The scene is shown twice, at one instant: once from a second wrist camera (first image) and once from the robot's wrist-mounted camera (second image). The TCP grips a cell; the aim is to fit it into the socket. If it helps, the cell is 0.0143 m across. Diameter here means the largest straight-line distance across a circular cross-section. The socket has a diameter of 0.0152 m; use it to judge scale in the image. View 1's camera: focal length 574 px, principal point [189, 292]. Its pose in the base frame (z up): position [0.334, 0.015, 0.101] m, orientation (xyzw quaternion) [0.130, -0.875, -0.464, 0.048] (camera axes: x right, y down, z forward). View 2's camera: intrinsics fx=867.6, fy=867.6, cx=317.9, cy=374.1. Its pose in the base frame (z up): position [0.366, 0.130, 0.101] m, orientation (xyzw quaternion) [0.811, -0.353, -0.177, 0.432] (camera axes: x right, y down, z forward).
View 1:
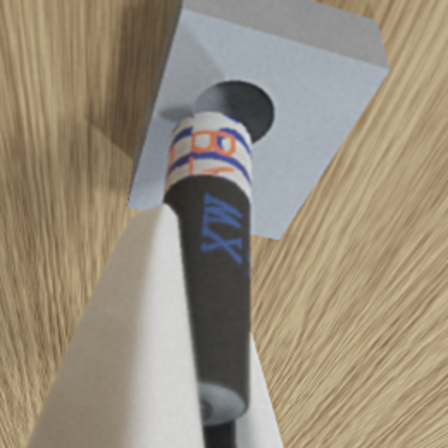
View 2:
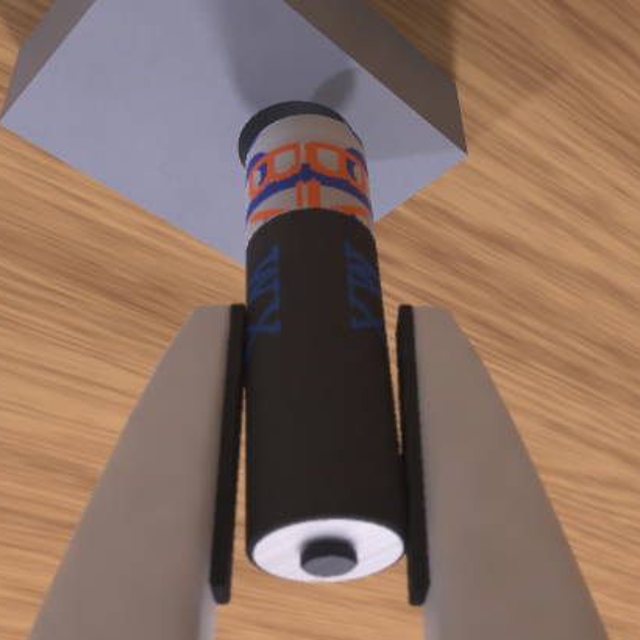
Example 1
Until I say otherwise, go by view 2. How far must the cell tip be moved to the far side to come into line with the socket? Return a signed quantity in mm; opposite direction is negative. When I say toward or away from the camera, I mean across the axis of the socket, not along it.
4.0
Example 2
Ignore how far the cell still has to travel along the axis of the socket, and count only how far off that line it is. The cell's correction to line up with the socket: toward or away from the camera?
Away
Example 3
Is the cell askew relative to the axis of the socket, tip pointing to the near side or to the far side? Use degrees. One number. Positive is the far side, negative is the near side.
1
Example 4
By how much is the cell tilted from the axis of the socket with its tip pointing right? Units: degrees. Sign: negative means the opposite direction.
-2
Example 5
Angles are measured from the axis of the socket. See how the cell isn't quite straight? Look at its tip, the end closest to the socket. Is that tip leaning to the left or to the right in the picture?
Left
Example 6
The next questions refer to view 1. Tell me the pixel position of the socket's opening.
[233, 116]
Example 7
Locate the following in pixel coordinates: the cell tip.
[210, 144]
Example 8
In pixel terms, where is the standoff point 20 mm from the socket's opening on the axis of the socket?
[234, 196]
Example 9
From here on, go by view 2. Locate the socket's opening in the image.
[297, 149]
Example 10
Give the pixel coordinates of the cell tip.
[306, 161]
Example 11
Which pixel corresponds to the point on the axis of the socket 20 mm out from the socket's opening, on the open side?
[298, 268]
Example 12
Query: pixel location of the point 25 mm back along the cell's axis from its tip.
[315, 325]
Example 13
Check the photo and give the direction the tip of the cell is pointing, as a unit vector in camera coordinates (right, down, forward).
[-0.05, -0.82, 0.58]
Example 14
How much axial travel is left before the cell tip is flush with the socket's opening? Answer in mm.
6.6 mm
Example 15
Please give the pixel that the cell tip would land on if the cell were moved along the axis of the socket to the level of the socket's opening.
[305, 124]
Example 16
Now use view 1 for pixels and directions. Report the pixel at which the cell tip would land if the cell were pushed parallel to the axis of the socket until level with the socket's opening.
[210, 119]
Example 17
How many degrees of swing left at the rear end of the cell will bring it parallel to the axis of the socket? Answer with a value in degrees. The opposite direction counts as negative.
-2
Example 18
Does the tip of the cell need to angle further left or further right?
Further left
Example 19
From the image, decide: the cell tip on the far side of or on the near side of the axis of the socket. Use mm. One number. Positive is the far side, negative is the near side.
0.8
